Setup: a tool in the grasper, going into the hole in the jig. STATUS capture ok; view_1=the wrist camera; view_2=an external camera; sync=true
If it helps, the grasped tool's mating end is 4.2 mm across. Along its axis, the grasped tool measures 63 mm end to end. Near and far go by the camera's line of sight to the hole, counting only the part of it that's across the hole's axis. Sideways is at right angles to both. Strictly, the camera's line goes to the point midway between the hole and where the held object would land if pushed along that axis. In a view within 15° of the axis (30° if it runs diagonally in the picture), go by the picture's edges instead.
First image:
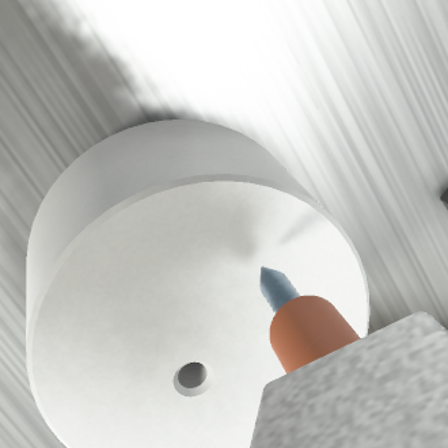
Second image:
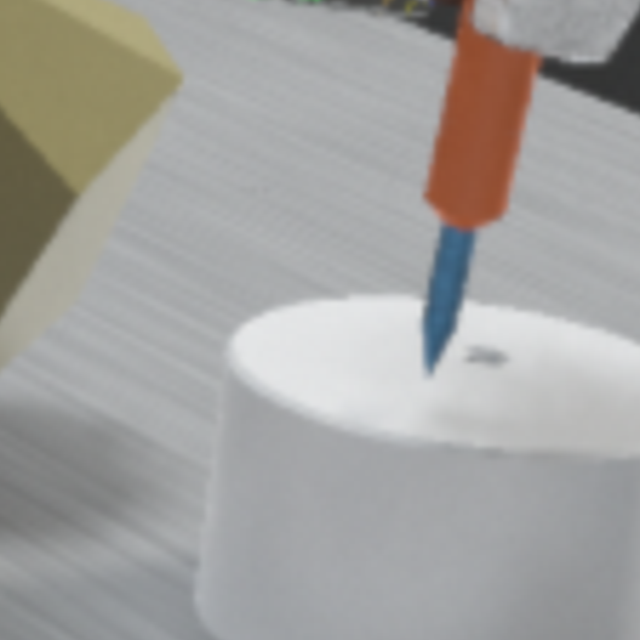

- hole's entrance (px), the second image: [482, 355]
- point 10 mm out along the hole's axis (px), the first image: [208, 420]
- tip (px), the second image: [427, 377]
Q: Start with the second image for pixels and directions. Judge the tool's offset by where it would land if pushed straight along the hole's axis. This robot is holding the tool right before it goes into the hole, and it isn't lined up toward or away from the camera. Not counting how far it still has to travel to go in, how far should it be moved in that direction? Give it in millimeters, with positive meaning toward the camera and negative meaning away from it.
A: -21.5 mm
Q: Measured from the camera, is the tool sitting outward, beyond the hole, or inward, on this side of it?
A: Inward
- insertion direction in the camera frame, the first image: [-0.22, -0.27, 0.94]
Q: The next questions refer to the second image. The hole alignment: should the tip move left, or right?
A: right
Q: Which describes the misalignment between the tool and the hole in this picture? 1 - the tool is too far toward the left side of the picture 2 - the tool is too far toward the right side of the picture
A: 1
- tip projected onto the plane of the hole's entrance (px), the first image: [256, 258]
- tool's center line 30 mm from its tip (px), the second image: [481, 125]
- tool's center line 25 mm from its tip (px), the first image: [316, 347]
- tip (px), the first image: [262, 268]
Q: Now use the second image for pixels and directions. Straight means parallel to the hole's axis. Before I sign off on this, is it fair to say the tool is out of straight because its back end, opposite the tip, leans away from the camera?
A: No
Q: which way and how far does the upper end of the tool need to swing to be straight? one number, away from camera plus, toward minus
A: +6°
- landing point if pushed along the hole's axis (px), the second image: [424, 404]
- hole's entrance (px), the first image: [193, 378]
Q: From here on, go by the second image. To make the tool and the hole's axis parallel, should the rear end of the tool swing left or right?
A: left
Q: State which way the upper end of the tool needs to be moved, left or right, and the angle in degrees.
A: Left, 4 degrees
